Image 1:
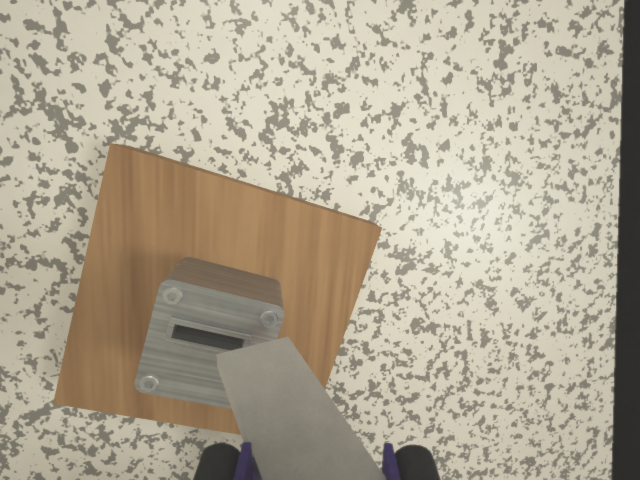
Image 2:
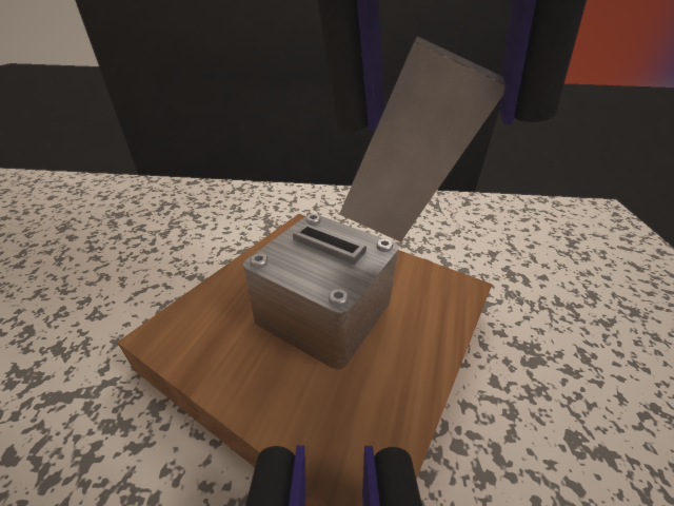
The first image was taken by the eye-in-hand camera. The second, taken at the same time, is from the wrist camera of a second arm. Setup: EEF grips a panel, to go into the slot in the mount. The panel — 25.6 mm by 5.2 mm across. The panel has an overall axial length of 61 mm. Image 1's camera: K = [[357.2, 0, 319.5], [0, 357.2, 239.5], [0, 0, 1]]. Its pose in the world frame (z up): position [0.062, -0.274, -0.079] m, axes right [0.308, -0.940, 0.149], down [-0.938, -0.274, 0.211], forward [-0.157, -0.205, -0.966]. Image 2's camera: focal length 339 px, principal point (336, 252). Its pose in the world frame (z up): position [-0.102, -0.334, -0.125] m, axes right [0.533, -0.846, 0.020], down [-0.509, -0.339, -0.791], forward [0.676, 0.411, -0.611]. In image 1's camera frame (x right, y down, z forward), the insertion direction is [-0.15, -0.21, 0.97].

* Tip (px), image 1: (253, 350)
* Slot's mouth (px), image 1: (208, 338)
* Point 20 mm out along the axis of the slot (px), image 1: (199, 368)
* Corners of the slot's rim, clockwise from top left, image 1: (174, 324), (244, 339), (240, 352), (171, 337)
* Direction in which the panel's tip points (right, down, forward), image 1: [-0.46, -0.33, 0.83]
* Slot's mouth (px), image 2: (328, 239)
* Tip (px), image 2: (371, 224)
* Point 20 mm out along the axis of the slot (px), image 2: (329, 195)
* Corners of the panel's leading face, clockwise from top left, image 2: (342, 206), (402, 233), (400, 242), (338, 214)
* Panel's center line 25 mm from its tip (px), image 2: (399, 173)
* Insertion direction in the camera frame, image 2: [-0.02, 0.79, 0.61]
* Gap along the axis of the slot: 10.5 mm
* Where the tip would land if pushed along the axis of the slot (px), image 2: (369, 246)
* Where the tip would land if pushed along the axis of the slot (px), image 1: (254, 336)
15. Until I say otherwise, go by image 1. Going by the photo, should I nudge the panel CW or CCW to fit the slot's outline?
Nudge it 17° CW.
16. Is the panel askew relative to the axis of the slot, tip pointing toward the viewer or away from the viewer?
Toward
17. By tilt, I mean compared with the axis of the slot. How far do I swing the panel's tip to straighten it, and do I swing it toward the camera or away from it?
4°, away from the camera
